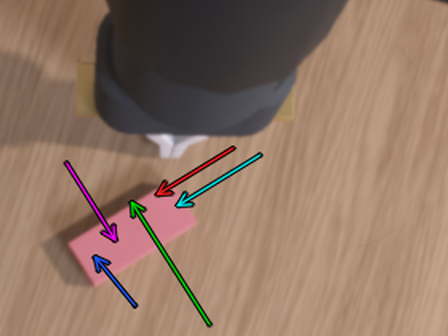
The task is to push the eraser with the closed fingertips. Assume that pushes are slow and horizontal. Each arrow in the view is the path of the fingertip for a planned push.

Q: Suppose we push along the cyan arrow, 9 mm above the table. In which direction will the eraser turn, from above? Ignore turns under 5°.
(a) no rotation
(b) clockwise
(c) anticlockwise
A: a
